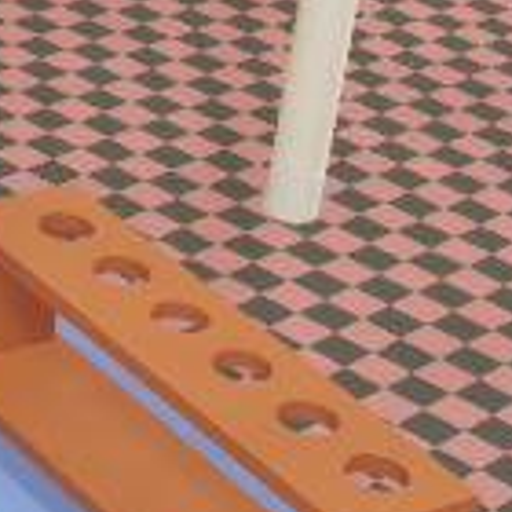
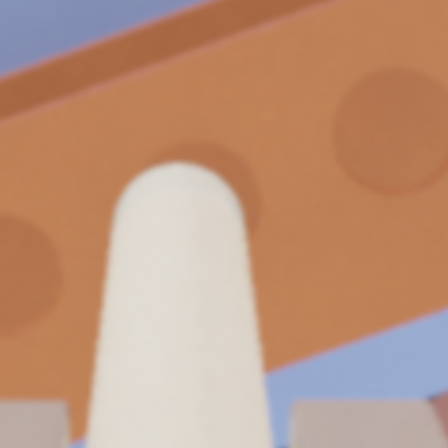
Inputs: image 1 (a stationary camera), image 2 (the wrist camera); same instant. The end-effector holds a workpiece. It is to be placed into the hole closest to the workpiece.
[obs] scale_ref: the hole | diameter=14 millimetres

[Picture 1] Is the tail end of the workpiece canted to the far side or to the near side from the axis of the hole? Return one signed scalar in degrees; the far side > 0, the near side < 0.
0
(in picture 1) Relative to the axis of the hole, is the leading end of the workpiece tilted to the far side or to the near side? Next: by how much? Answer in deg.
0°
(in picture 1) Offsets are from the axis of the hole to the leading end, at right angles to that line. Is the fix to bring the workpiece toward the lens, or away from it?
Toward the lens, 3.9 mm.
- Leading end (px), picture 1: [289, 213]
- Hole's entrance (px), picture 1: [241, 365]
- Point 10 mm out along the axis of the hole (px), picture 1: [248, 326]
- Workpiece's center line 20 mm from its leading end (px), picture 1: [304, 130]
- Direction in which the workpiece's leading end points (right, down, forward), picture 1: [-0.11, 0.90, 0.41]
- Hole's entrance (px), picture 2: [196, 204]
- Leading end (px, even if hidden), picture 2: [178, 225]
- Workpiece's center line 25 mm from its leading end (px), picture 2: [178, 288]
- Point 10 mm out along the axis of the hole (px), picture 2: [197, 223]
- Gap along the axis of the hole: 37.0 mm
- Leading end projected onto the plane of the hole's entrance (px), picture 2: [178, 155]
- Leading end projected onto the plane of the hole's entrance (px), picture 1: [262, 360]
